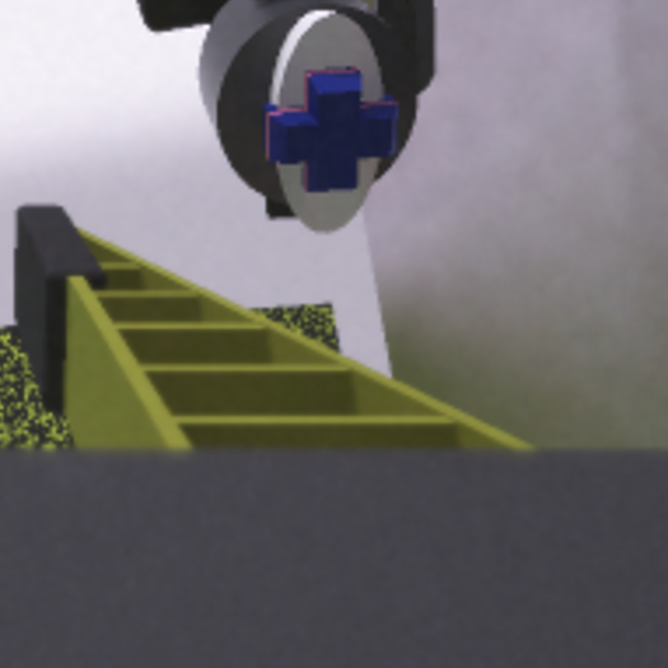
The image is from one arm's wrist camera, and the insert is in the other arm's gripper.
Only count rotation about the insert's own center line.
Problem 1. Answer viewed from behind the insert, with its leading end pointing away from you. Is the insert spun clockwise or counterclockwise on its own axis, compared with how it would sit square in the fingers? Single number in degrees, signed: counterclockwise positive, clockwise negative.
+5

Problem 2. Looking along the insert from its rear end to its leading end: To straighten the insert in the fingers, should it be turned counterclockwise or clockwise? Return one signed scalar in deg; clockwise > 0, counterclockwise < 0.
+5

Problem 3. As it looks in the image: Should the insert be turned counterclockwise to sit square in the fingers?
yes
